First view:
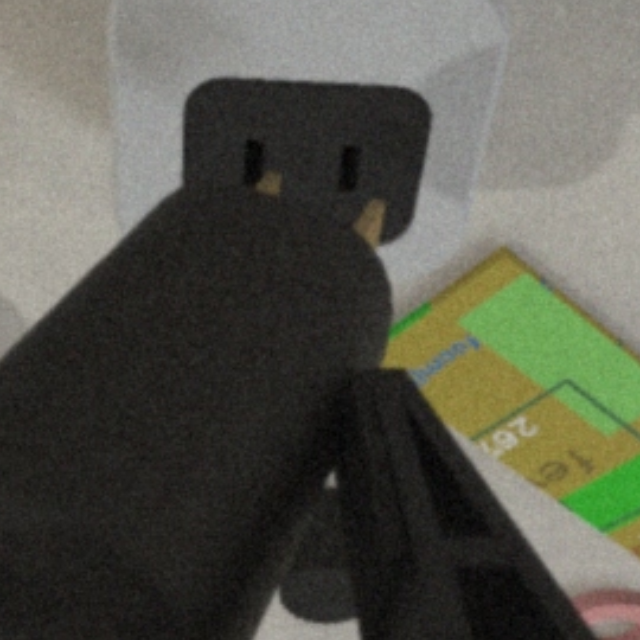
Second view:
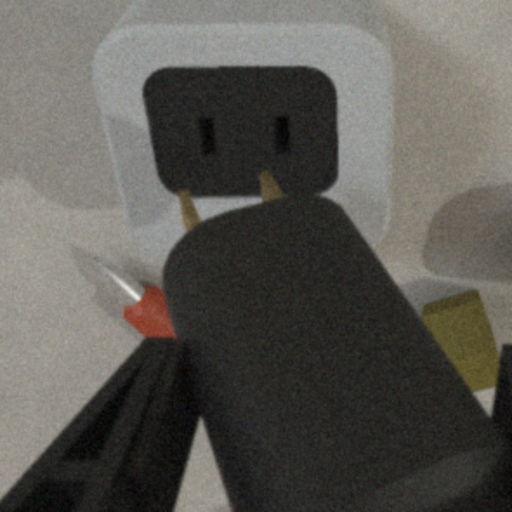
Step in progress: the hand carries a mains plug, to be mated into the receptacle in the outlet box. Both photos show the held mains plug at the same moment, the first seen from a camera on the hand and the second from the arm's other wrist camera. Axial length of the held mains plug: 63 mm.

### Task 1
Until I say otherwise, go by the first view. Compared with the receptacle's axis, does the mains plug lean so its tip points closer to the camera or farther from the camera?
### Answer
Farther

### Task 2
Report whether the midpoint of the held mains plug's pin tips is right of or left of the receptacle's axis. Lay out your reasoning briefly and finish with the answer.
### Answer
Tip at (323, 207), receptacle at (301, 166)
Gap along the axis ≈ 13.6 mm
Pushed straight in, it lands at (318, 146)
Its miss has a component of 18.0 px right
Scale that way ≈ 7.65 px/mm
Offset = 18.0 / 7.65 = 2.4 mm
So: Right

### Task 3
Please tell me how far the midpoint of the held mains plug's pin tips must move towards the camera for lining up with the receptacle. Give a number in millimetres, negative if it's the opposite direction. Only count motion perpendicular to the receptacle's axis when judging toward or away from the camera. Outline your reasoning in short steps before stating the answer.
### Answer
The first view: tip at (323, 207), receptacle at (301, 166)
The second view: tip at (225, 195), receptacle at (245, 136)
Let g be the gap along the axis, d the offset away from the first view's camera, and s the offset to the right in the first view
s ≈ 2.3 mm
In the first view it looks 5.0 mm out along the axis: 0.55 g + 0.84 d - 0.01 s = 5.0
In the second view it looks 9.8 mm out along the axis: 0.49 g - 0.79 d + 0.37 s = 9.8
Solving: g = 13.6 mm, d = -2.9 mm
So: -2.9

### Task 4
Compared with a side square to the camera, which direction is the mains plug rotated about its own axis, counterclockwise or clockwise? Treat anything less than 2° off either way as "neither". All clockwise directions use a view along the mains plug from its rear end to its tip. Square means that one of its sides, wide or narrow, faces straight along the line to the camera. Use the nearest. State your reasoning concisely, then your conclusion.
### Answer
Across its tip, its midline runs from (268, 192) to (382, 223)
Square to the camera, that would run from (274, 173) to (373, 242)
So it's rolled about 24° counterclockwise
So: Counterclockwise

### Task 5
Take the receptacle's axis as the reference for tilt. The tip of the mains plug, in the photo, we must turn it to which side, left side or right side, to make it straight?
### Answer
left

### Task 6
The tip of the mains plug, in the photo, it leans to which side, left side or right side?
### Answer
right
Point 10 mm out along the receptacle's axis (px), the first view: (304, 210)
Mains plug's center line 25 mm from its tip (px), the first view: (239, 327)
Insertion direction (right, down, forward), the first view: [0.07, -0.54, 0.84]
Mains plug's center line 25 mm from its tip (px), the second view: (278, 301)
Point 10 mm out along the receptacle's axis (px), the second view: (238, 166)
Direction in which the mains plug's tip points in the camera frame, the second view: [-0.44, -0.55, 0.71]
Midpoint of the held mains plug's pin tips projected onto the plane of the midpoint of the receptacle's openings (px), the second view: (235, 152)

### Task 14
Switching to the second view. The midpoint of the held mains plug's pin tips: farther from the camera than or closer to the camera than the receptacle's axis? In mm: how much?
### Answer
3.6 mm farther

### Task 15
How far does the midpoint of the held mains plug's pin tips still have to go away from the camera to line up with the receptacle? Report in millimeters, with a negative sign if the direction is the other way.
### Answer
-3.6
